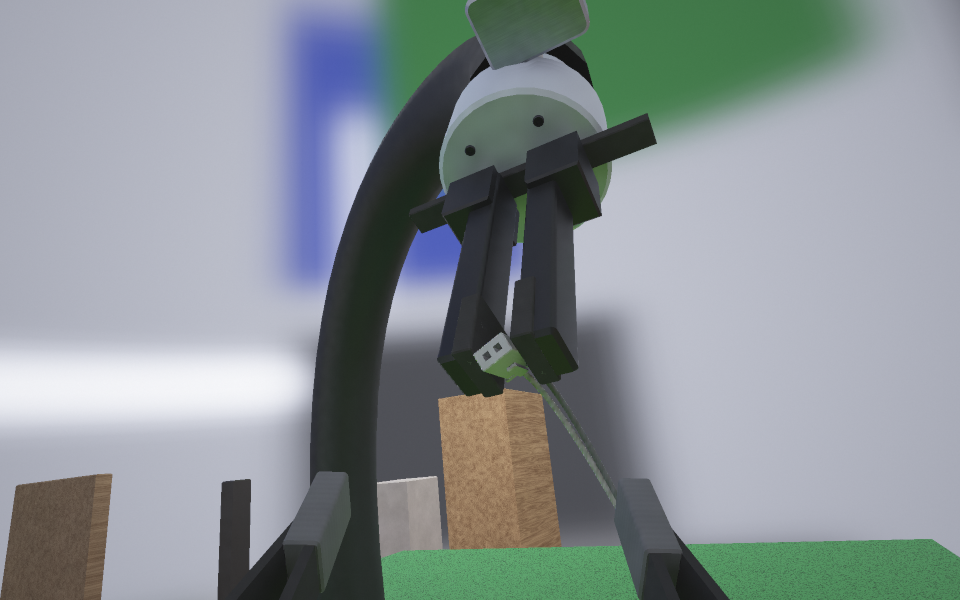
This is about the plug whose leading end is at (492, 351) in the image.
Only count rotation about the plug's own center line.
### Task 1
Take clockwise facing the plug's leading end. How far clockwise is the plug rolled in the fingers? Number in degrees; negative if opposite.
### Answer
-23.6

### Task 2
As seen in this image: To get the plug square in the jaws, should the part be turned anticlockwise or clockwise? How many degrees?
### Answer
23.6° clockwise

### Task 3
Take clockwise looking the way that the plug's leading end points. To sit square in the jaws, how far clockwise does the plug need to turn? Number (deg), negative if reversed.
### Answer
-23.6

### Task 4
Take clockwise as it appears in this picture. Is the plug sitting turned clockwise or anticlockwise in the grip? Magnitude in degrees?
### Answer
23.6° anticlockwise
